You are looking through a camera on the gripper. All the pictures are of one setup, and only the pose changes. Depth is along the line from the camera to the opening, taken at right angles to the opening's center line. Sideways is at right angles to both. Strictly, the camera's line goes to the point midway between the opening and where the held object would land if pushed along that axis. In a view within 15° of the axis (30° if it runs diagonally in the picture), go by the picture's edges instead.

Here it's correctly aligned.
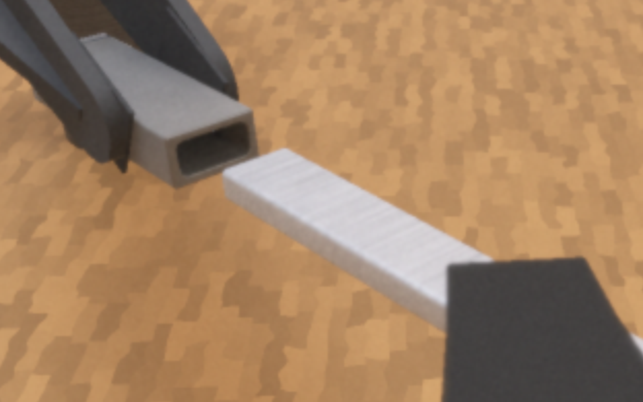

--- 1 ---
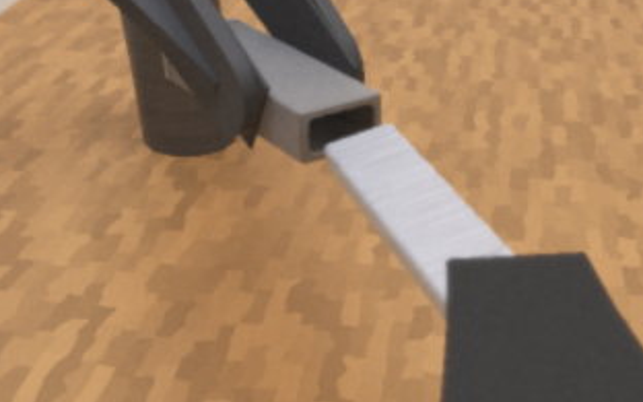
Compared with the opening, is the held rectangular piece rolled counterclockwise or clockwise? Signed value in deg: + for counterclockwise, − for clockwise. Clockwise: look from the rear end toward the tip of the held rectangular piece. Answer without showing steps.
12
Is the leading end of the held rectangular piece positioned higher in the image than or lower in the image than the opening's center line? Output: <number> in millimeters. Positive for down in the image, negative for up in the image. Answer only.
1.2
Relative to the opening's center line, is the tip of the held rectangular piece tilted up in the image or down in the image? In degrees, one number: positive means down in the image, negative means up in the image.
-10
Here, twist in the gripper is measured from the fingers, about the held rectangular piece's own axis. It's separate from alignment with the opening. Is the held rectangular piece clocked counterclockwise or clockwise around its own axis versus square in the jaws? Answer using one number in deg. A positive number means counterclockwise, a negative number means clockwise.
10
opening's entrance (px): (342,128)
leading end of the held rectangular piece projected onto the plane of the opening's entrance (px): (343,137)

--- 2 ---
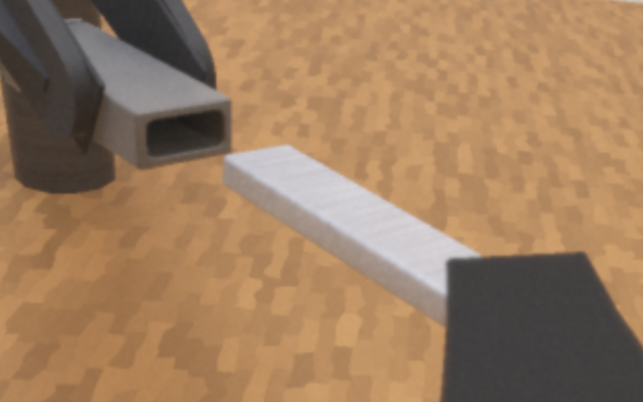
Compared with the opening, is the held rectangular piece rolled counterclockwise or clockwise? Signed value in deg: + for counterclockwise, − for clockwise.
-1
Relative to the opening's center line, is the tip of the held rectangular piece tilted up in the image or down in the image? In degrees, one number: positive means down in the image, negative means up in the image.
-1
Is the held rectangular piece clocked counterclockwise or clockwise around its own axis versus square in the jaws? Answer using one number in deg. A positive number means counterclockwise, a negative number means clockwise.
-10
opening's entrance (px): (186,134)
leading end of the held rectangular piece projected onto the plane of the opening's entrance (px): (226,147)

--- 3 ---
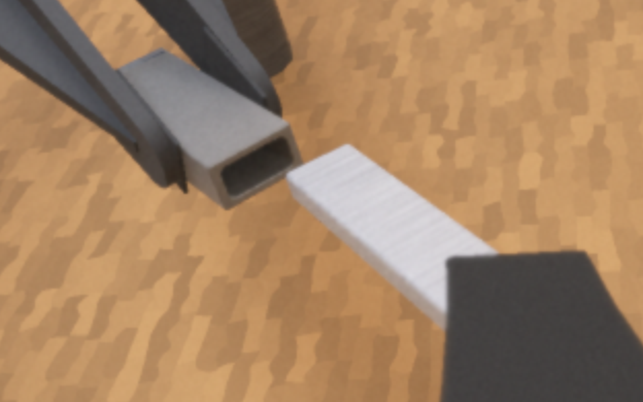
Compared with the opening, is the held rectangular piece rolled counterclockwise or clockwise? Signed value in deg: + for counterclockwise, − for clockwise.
0
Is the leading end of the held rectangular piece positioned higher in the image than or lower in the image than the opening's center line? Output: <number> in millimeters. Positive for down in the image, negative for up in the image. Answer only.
-5.1
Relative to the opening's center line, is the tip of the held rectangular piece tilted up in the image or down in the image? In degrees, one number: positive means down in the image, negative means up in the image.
-4
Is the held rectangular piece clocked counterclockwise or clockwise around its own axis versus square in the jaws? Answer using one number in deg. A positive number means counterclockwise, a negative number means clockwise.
12
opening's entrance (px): (258,167)
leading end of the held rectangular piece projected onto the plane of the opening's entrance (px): (284,148)

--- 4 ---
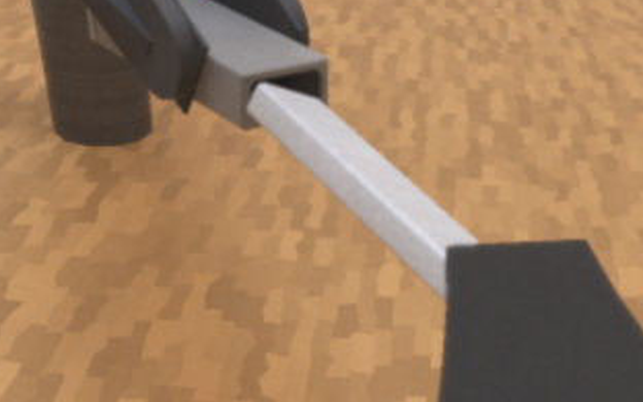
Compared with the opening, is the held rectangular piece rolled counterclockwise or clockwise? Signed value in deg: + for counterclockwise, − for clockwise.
-24
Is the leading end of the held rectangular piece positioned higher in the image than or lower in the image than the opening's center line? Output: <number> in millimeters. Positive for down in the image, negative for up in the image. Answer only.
1.9
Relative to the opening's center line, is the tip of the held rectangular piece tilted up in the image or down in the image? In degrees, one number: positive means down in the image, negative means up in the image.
-9
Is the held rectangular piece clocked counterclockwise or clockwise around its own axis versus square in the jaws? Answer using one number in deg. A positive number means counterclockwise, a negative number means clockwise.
-30
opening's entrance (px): (287,94)
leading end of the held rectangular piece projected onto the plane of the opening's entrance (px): (269,98)

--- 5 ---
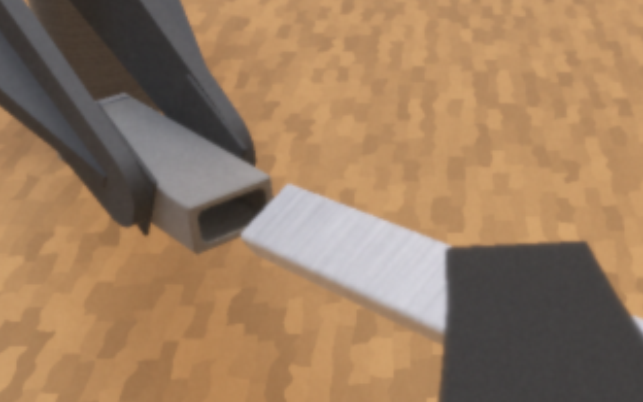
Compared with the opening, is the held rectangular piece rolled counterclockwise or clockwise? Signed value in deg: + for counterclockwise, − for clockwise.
27
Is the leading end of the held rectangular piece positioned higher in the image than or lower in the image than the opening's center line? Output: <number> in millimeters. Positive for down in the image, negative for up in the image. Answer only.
-2.7
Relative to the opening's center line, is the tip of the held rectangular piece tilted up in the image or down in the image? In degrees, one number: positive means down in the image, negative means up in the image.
5
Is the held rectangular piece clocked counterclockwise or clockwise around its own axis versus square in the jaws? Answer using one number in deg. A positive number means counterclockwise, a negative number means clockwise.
27
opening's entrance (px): (234,215)
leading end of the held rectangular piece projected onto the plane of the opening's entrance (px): (235,196)
